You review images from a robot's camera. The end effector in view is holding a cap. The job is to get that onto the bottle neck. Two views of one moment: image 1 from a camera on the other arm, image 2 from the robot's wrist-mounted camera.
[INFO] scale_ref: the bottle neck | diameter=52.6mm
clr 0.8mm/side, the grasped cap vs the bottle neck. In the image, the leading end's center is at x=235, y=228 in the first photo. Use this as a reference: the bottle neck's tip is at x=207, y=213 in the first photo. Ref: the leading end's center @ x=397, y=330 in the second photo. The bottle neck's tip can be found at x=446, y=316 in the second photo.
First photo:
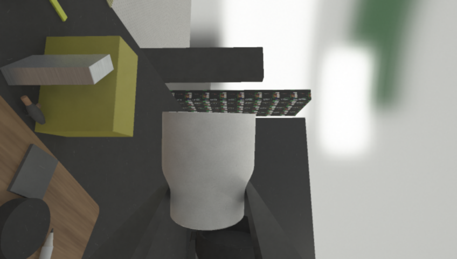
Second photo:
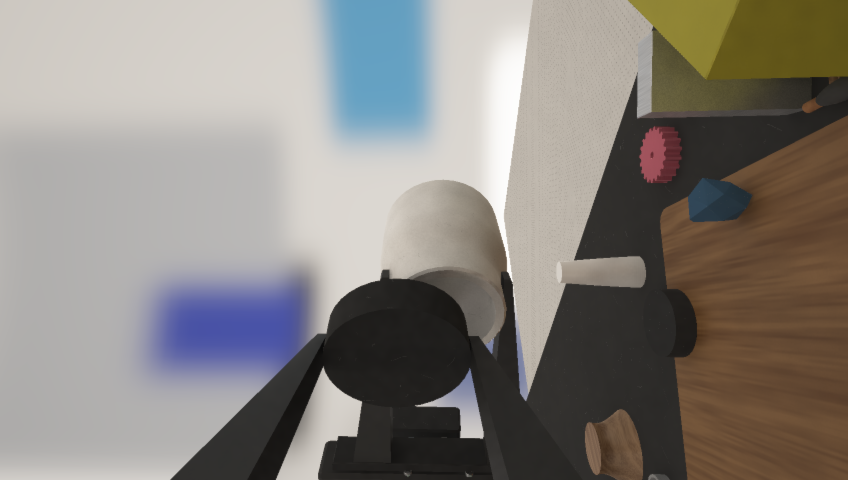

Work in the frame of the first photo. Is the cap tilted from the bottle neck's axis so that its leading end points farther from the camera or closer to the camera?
farther
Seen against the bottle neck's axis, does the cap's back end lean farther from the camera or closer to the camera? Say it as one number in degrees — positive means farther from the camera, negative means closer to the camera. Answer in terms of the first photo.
-3
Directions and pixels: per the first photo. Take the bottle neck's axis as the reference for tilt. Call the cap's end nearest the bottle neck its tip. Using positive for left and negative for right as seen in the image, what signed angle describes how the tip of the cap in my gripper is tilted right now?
-2°
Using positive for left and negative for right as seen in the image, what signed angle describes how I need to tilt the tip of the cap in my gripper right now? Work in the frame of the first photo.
2°
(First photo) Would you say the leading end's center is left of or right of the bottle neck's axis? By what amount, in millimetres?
right, 20.9 mm
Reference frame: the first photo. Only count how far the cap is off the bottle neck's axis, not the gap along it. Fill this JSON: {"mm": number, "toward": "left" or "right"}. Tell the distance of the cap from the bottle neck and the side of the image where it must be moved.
{"mm": 20.9, "toward": "left"}
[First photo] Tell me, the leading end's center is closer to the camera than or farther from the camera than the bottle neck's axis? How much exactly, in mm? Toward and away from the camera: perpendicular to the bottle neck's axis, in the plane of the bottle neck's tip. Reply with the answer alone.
farther, 3.1 mm
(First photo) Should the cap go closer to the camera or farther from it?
Closer
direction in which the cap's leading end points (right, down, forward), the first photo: [0.06, -1.00, -0.01]
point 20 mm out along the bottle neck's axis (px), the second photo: x=448, y=350
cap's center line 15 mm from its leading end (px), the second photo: x=397, y=359
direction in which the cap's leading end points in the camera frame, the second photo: [-0.03, -0.57, 0.82]
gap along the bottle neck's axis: 12.3 mm
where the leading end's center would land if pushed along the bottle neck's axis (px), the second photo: x=399, y=310
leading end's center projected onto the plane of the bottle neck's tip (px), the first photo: x=236, y=211
